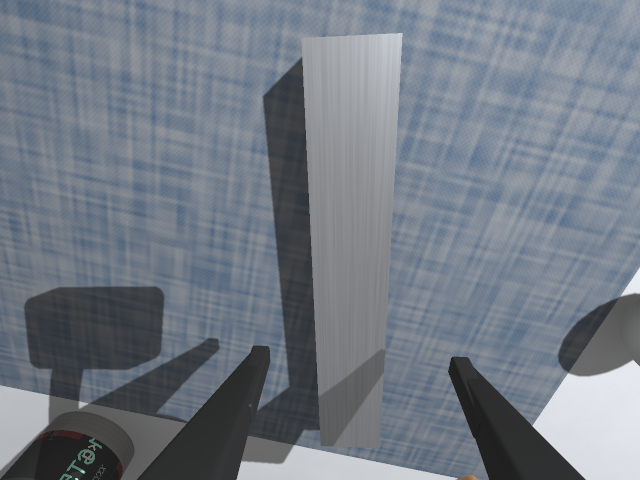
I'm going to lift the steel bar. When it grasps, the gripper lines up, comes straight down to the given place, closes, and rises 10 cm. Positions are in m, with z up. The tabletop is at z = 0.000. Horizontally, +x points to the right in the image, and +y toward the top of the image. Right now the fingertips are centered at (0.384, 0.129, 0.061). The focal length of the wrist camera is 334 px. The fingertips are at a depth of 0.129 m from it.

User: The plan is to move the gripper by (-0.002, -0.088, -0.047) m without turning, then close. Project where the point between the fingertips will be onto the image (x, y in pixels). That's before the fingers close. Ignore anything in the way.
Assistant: (345, 414)

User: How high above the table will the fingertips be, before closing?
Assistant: 0.014 m

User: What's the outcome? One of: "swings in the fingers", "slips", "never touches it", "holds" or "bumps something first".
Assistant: swings in the fingers

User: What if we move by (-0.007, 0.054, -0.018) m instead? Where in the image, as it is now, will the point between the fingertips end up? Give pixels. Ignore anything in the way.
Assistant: (344, 211)

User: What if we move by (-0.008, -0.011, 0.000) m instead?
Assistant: (337, 379)

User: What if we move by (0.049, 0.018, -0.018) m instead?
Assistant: (479, 298)
